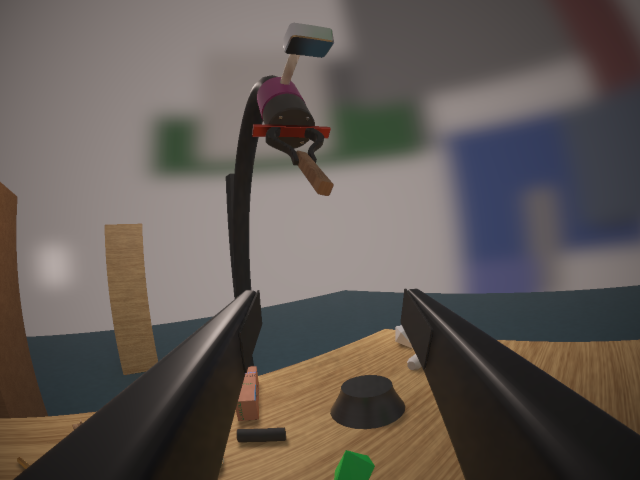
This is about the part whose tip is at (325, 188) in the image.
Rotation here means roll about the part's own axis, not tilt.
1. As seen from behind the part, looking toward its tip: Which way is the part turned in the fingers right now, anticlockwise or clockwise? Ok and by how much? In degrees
13 deg anticlockwise
